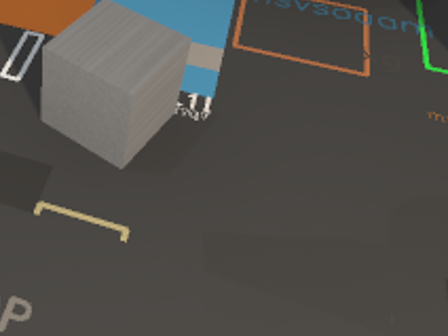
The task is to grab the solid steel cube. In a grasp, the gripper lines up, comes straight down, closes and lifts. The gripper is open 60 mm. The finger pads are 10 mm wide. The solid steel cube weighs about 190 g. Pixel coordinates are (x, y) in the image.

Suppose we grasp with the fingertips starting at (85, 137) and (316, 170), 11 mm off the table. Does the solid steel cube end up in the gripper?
No
